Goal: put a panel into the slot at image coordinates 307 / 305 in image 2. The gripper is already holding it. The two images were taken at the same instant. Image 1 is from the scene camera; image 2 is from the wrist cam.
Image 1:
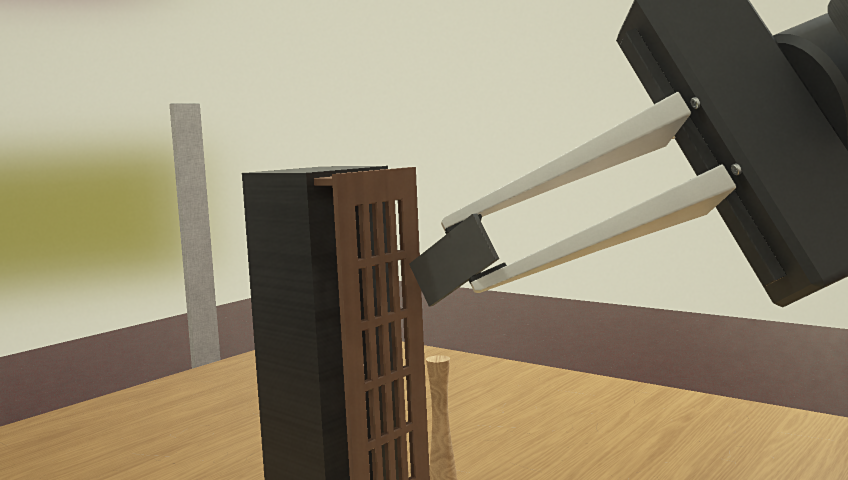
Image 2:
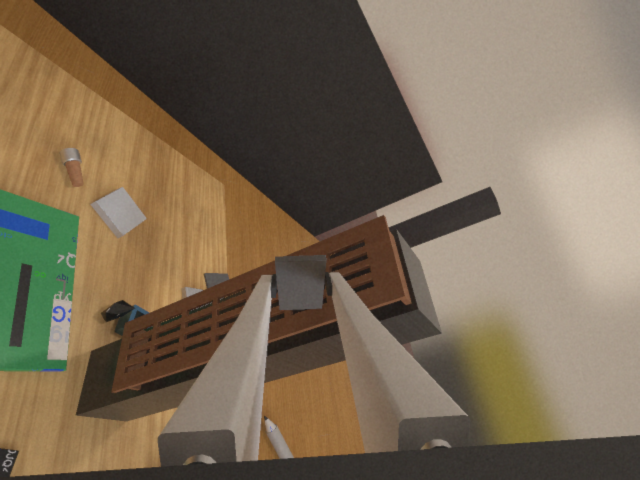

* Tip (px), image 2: (300, 306)
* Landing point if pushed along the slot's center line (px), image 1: (408, 283)
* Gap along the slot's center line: 8 mm
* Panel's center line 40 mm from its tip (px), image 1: (478, 241)
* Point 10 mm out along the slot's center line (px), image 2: (297, 299)
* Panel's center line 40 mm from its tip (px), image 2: (300, 264)
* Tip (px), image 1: (420, 284)
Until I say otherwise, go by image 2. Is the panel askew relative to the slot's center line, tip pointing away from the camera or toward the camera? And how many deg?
Away, 24 degrees
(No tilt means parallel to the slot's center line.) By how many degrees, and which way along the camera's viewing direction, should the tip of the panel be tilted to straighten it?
24° toward the camera
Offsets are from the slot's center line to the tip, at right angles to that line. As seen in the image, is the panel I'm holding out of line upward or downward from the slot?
downward
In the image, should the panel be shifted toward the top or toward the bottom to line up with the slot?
Toward the top
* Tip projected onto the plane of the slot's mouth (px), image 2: (308, 311)
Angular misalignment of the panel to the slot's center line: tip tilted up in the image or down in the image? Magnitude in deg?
Down, 23 degrees
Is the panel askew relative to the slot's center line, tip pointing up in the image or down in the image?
Down
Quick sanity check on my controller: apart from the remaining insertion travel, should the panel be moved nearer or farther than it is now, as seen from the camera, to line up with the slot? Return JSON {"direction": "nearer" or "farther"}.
{"direction": "farther"}
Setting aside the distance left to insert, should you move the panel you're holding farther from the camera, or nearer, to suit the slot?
Farther
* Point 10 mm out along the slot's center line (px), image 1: (419, 286)
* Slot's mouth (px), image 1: (402, 284)
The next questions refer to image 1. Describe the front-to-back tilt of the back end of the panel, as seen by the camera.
Leaning toward the camera
